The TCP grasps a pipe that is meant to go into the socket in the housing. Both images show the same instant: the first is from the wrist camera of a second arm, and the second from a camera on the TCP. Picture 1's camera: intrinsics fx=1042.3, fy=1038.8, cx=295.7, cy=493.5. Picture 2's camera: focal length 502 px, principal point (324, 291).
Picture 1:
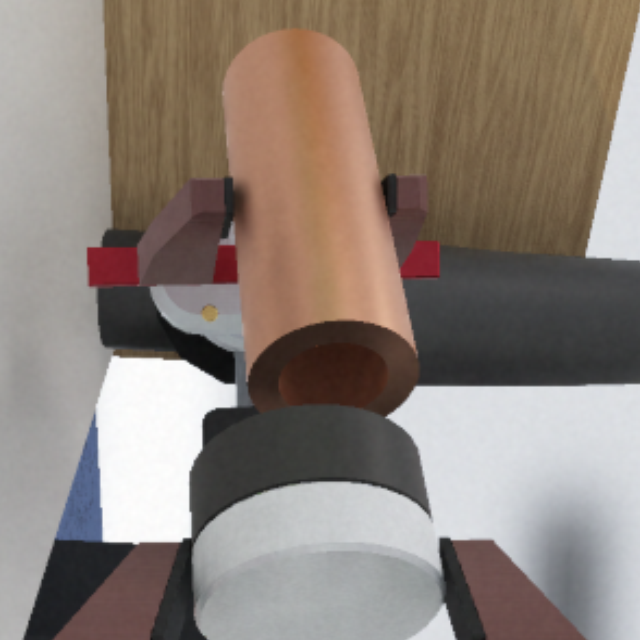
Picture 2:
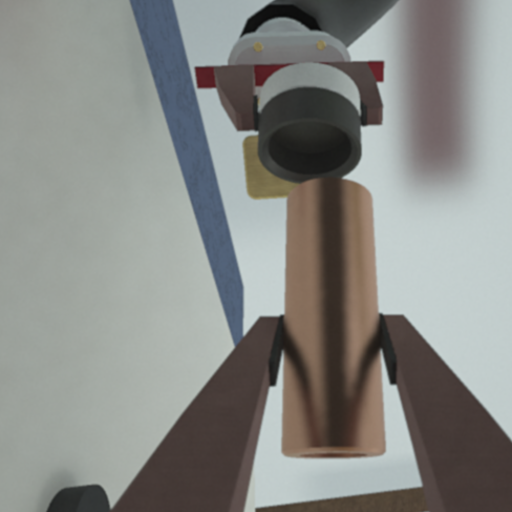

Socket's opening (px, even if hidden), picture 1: (305, 478)
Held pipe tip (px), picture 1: (333, 380)
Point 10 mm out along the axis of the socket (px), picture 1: (299, 427)
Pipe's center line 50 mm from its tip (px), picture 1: (304, 184)
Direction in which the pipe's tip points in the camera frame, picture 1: [0.09, 0.82, -0.56]
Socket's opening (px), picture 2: (309, 154)
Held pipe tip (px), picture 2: (329, 202)
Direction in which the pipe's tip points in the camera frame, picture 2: [-0.01, -0.93, 0.38]
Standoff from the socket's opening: 19 mm
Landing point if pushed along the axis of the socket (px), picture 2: (328, 155)
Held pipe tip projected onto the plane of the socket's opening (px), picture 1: (347, 474)
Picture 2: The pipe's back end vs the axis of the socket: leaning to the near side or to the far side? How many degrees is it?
0.0 deg
